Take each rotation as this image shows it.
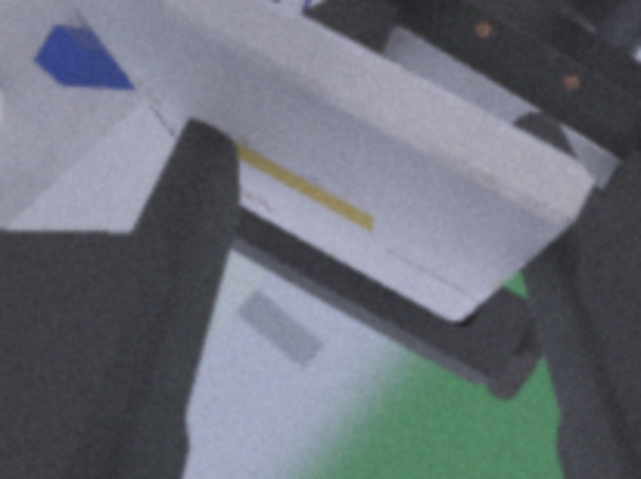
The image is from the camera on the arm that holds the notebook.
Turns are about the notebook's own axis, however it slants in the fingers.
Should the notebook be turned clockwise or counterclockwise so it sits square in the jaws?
Counterclockwise
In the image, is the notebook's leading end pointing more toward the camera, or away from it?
Away
